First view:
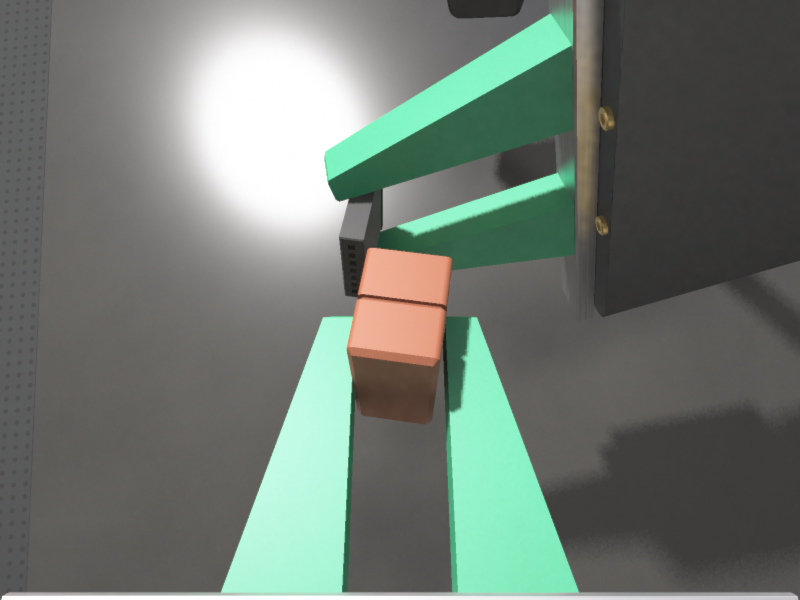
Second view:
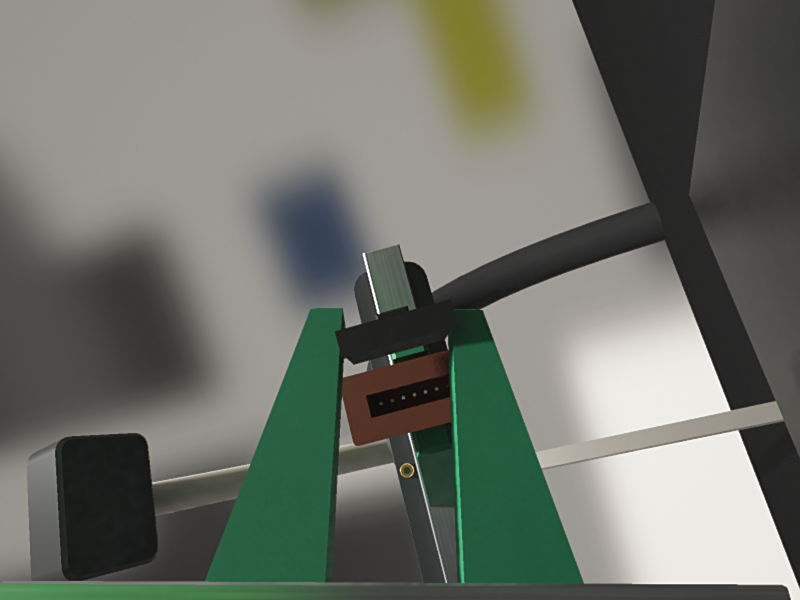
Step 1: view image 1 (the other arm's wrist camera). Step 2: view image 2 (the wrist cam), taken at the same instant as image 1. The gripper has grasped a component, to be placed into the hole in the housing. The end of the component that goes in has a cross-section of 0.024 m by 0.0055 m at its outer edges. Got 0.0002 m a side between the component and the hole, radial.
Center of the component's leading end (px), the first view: (353, 270)
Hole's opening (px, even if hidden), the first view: (408, 297)
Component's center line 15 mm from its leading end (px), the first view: (364, 222)
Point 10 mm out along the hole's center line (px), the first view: (414, 261)
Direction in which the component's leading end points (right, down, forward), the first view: [-0.15, 0.84, -0.53]
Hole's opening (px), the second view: (414, 394)
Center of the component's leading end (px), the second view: (396, 341)
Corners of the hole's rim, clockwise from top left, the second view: (365, 395), (457, 371), (463, 393), (371, 418)
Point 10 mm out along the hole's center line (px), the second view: (414, 394)
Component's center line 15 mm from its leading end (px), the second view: (396, 334)
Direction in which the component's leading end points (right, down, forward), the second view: [-0.01, 0.18, 0.98]
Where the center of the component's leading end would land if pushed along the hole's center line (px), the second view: (397, 343)
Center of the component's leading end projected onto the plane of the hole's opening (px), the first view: (349, 287)
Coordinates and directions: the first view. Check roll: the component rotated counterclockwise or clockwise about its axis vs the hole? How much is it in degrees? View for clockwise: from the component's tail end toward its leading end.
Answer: 1° counterclockwise
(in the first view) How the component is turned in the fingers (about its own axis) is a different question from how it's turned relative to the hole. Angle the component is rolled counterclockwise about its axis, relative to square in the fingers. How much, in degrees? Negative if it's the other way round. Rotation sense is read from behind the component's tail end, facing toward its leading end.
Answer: 16
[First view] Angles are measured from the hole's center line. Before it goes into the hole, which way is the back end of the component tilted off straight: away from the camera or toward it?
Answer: The back end is tilted 2° away from the camera.
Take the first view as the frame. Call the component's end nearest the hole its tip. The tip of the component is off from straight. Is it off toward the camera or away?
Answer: toward
